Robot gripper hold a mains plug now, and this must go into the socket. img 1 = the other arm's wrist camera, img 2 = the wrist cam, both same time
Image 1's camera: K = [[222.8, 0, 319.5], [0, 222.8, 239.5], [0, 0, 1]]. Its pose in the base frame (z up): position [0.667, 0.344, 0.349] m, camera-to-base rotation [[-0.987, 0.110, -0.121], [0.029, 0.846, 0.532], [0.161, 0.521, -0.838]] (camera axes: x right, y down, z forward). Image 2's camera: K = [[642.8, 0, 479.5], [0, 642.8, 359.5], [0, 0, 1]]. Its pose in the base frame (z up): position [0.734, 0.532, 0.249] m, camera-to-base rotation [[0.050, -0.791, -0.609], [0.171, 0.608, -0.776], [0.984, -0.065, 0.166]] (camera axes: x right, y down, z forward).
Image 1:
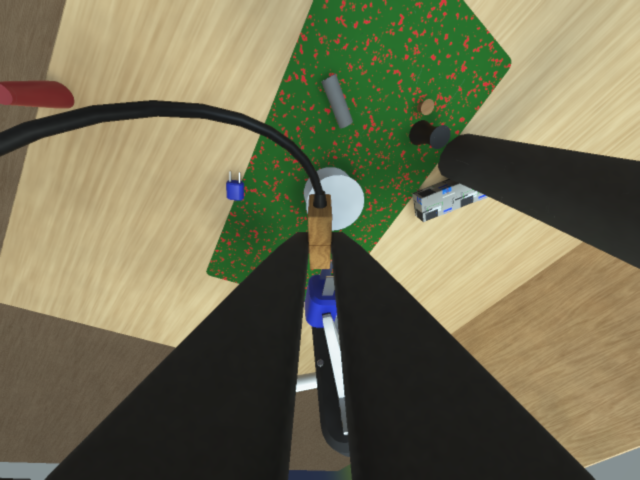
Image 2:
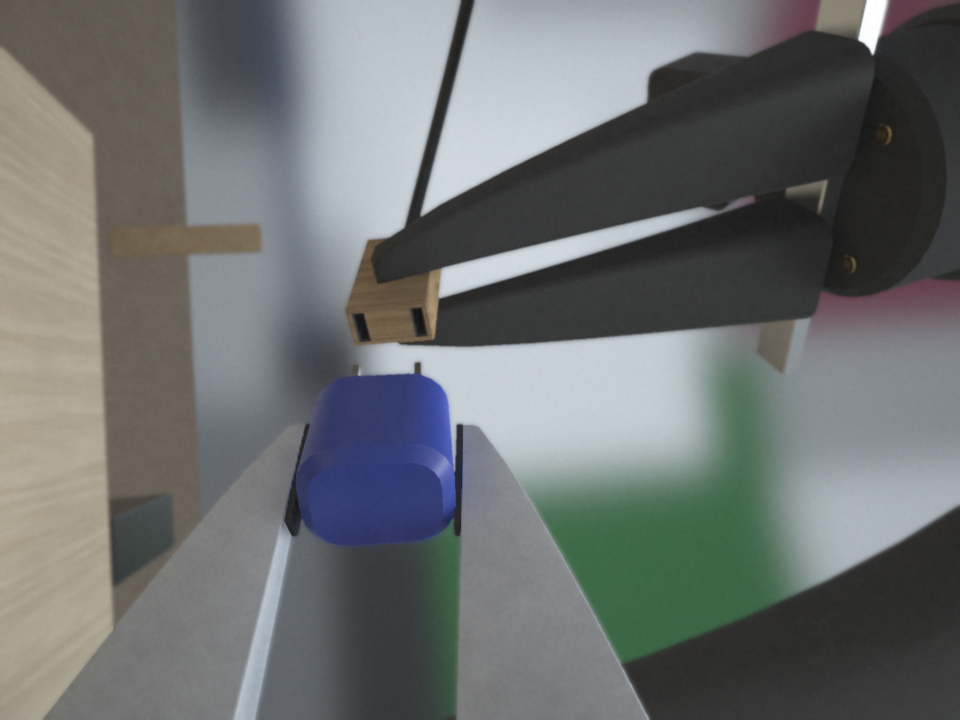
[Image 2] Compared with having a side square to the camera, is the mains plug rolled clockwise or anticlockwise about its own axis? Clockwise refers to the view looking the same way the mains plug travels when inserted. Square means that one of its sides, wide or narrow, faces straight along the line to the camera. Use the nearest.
anticlockwise
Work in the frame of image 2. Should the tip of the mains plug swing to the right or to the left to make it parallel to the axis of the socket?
right
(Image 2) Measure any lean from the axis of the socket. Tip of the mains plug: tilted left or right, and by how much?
Left by 2.7°
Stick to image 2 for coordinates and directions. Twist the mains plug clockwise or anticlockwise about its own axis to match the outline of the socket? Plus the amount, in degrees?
6.3 degrees anticlockwise
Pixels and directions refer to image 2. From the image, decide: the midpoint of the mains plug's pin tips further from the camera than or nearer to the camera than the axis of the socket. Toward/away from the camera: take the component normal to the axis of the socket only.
further
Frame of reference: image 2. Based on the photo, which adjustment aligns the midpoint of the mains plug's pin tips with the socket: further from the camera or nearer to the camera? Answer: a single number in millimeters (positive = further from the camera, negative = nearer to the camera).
-6
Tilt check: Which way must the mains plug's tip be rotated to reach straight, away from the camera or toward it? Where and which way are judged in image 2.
The tip must be rotated 10.7° toward the camera.
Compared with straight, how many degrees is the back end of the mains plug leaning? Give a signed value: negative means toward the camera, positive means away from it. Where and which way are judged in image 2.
-10.7°
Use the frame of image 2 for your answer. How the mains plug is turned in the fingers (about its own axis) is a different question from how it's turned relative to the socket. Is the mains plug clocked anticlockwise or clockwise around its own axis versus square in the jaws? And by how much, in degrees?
0.6 degrees anticlockwise
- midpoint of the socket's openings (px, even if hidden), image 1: (319, 256)
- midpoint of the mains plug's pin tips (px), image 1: (330, 268)
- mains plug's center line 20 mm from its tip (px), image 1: (324, 291)
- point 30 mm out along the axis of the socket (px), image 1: (319, 289)
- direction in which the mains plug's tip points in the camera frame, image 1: [0.16, -0.80, -0.58]
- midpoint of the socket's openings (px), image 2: (389, 325)
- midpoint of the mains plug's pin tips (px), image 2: (388, 375)
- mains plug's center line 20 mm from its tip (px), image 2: (383, 428)
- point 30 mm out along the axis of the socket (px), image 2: (370, 419)
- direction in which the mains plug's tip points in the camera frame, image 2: [-0.08, -0.46, 0.88]
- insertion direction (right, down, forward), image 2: [0.01, -0.61, 0.79]
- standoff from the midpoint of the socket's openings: 10 mm
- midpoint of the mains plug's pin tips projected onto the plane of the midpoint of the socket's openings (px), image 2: (393, 346)
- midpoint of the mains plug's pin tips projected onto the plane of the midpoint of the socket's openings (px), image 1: (330, 255)
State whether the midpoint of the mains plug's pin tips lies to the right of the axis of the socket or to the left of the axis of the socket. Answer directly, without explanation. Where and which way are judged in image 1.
right
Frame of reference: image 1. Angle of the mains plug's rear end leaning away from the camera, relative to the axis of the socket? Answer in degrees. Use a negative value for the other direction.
-6.7
